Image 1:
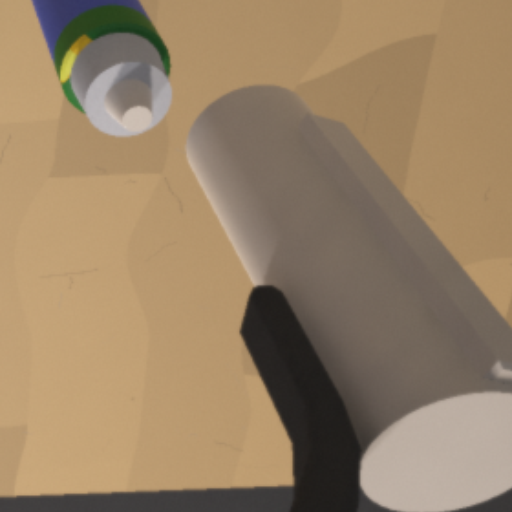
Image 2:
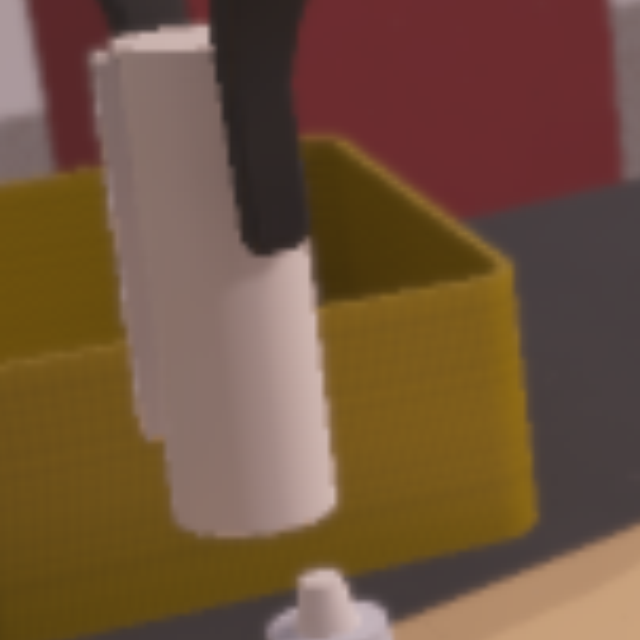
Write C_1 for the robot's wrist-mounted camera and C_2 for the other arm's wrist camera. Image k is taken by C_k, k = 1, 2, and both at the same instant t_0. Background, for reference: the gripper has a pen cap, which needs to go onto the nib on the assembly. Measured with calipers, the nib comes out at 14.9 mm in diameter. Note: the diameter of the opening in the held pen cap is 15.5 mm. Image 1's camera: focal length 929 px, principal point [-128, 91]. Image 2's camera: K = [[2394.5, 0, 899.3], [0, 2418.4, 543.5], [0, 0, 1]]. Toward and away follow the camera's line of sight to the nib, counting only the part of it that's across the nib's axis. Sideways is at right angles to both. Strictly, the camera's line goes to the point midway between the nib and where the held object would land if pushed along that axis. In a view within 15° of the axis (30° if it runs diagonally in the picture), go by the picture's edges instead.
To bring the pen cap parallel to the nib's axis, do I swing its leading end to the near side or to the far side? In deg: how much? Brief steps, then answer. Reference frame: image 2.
If it were straight, the pen cap would be seen about 69° from end-on
It's seen about 72° from end-on
Its back end leans 72 - 69 = 3° to the far side, so its leading end points to the near side
Answer: far side, 3 deg

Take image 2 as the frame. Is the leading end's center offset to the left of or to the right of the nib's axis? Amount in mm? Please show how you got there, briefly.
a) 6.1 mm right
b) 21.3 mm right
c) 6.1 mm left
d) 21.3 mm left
Leading end at [255, 510], nib at [320, 578]
Gap along the axis ≈ 3.5 mm
Pushed straight on, it lands at [260, 538]
Its miss has a component of 53.8 px left
Scale that way ≈ 8.88 px/mm
Offset = 53.8 / 8.88 = 6.1 mm
Answer: c

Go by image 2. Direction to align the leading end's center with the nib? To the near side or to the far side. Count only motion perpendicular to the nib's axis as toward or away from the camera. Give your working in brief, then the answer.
Image 2: leading end at [255, 510], nib at [320, 578]
Image 1: leading end at [248, 136], nib at [137, 119]
Let g be the gap along the axis, d the offset away from image 2's camera, and s the offset to the right in image 2
s ≈ -6.1 mm
In image 2 it looks 8.9 mm out along the axis: 0.92 g + 0.39 d = 8.9
In image 1 it looks 13.4 mm across the axis (right is positive): 0.59 d - 0.81 s = 13.4
Solving: g = 3.6 mm, d = 14.3 mm
Answer: near side

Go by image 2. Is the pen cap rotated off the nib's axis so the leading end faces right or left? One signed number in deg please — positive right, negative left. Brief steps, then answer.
Leading end at [255, 510]
50 mm back along its center line: [203, 80]
If it were straight, that would be at [190, 85]
The difference has a component of 13.3 px right
At about 9.39 px/mm, that's 13.3 / 9.39 = 1.4 mm
Its back end leans asin(1.4 / 50) = 2° that way, so its leading end points left
Answer: -2
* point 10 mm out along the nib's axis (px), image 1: [154, 155]
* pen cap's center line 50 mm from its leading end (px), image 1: [430, 417]
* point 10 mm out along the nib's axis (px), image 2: [308, 496]
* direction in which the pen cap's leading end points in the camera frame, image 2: [0.02, 0.94, 0.34]
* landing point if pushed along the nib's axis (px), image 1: [240, 124]

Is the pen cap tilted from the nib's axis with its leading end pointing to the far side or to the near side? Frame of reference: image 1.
near side

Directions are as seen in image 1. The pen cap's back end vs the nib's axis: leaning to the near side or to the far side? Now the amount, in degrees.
far side, 4 deg
